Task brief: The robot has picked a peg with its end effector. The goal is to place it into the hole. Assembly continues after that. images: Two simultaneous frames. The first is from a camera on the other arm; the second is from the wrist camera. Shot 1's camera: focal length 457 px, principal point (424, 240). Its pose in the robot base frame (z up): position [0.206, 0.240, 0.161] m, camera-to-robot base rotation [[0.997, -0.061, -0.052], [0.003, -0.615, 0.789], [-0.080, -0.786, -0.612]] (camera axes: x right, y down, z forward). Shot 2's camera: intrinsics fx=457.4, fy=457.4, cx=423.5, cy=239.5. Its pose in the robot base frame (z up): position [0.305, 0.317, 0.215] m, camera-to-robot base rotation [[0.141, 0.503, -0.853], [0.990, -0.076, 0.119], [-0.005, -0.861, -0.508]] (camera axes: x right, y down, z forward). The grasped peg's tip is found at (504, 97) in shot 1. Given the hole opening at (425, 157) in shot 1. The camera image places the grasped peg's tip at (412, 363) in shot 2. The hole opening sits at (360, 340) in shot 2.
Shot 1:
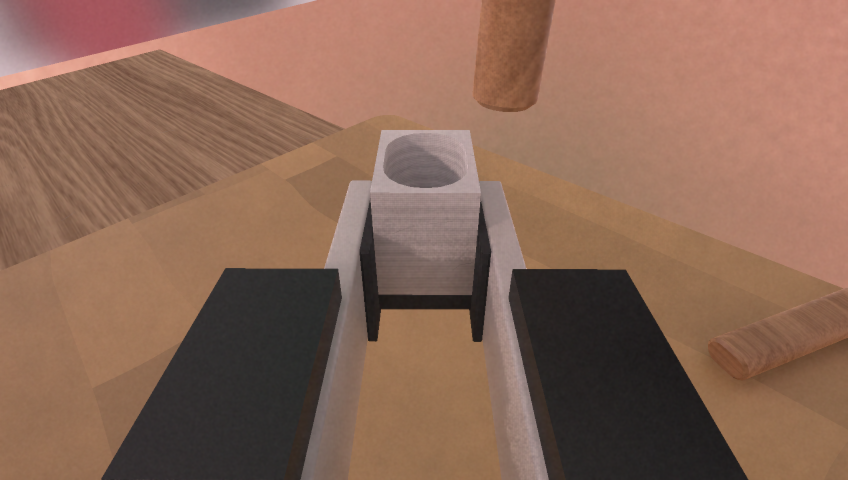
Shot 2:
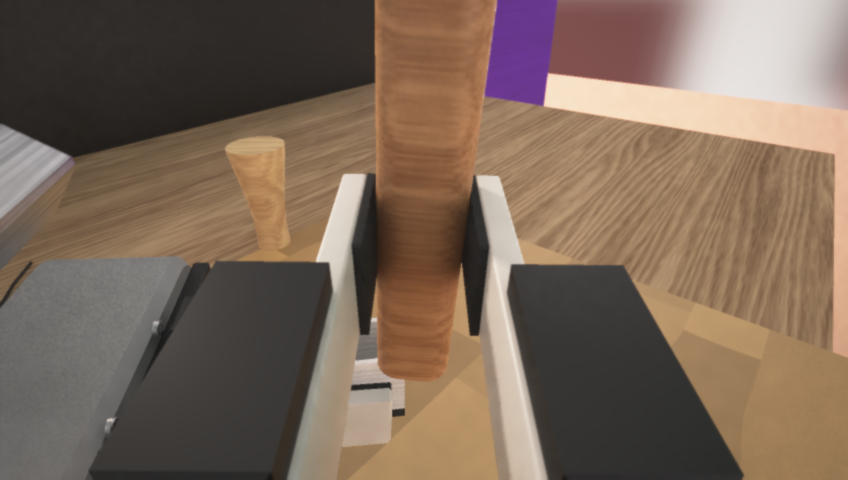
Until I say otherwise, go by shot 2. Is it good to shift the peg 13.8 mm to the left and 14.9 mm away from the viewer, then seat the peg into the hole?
No. Tilt the peg's back end 2 degrees to the left, pivoting on its leading end. Roll it 12 degrees anticlockwise, as seen from its back end. Then make that move, and guide it straight in.
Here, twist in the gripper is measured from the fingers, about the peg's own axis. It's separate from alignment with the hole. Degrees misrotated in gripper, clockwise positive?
+4°
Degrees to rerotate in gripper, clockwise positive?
-4°
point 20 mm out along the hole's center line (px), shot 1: (425, 38)
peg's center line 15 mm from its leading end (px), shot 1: (516, 12)
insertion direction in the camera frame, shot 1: [0.00, 0.79, 0.61]
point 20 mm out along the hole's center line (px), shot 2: (355, 288)
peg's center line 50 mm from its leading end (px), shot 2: (422, 200)
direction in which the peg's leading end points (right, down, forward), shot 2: [-0.06, 0.80, 0.60]
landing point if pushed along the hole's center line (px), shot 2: (412, 378)
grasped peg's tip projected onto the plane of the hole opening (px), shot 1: (501, 126)
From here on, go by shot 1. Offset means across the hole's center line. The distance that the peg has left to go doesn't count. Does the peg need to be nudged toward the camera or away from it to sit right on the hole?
Toward it
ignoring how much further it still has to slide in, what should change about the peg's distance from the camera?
make it closer
